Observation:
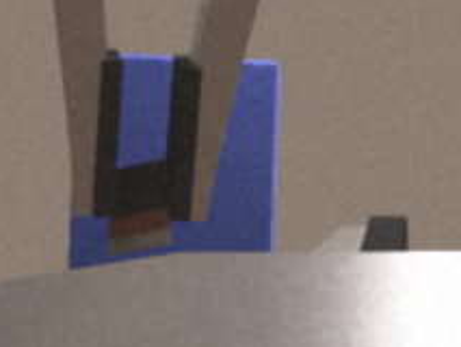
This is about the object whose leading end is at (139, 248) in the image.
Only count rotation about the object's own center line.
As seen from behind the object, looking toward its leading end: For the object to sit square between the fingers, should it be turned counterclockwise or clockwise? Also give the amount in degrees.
counterclockwise, 24°

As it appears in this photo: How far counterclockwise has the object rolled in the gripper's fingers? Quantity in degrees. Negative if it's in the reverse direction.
+24

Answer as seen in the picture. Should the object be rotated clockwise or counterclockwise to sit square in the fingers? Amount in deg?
clockwise, 24°

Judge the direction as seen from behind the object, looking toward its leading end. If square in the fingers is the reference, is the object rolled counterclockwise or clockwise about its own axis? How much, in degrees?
clockwise, 24°
